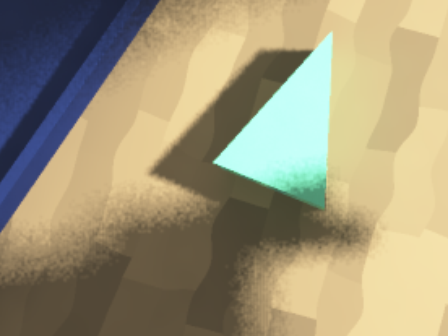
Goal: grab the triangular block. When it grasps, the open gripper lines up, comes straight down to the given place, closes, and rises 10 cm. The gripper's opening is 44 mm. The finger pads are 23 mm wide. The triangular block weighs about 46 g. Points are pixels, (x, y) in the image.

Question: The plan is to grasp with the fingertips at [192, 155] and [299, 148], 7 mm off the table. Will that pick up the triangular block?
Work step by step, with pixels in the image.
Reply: Way in: a finger hits the triangular block at [300, 171].
Answer: No.
